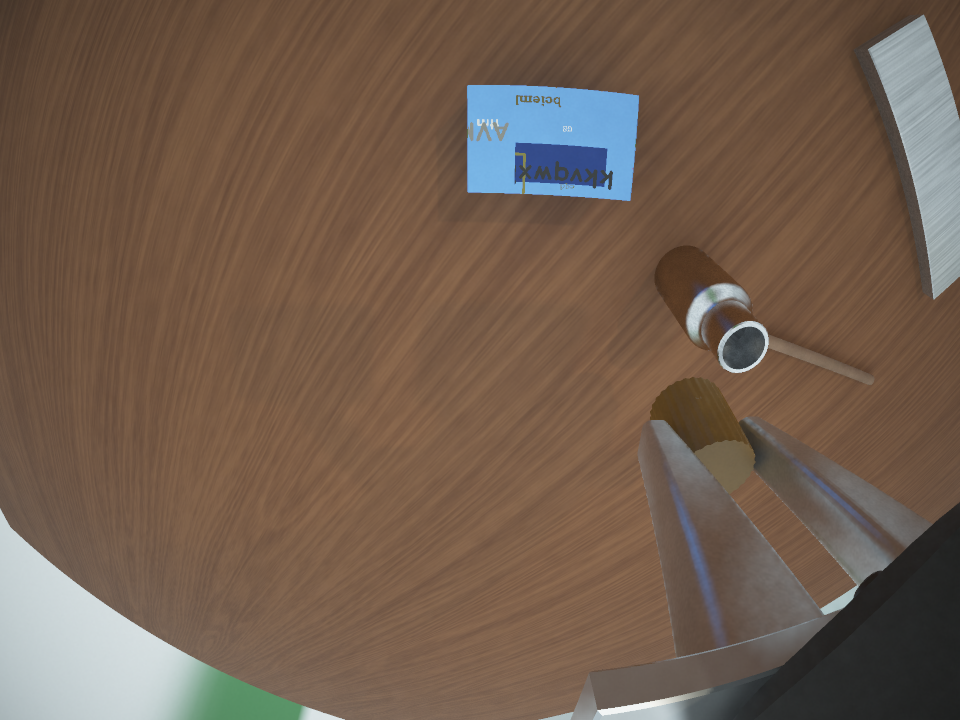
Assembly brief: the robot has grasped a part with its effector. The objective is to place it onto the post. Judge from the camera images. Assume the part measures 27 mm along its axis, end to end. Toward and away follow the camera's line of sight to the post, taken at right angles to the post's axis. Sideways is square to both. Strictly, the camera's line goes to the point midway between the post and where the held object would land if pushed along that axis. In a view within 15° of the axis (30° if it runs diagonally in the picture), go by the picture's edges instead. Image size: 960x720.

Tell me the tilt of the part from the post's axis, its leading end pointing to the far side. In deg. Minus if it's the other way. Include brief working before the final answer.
If it were straight, the part would be seen about 44° from end-on
It's seen about 44° from end-on
Its rear end leans 44 - 44 = 0°
Answer: 0
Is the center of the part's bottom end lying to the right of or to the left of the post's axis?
Left
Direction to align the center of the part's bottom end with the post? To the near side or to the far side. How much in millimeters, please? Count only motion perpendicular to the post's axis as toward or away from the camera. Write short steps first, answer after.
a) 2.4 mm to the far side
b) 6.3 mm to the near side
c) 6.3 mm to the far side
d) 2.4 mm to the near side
Leading end at (686, 409), post at (744, 348)
Gap along the axis ≈ 1.2 mm
Pushed straight on, it lands at (685, 406)
Its miss has a component of 15.7 px to the far side
Scale that way ≈ 2.49 px/mm
Offset = 15.7 / 2.49 = 6.3 mm
Answer: b
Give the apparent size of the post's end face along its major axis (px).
59
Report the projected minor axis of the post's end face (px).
44
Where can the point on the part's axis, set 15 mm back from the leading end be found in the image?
(701, 443)
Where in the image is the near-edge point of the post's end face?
(733, 327)
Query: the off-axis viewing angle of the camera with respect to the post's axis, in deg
42
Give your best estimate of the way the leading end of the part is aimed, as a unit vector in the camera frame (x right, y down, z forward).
[0.07, -0.52, 0.85]
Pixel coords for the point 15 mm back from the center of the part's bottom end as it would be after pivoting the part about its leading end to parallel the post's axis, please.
(701, 443)
